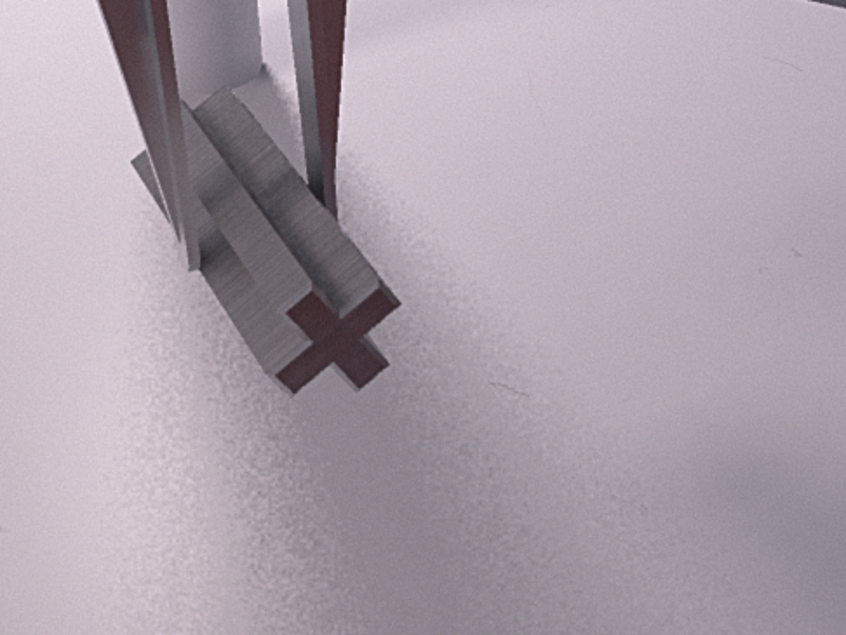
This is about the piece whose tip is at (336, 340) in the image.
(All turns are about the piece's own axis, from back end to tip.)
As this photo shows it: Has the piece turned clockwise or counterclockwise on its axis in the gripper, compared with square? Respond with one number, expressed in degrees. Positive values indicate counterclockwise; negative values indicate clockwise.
31
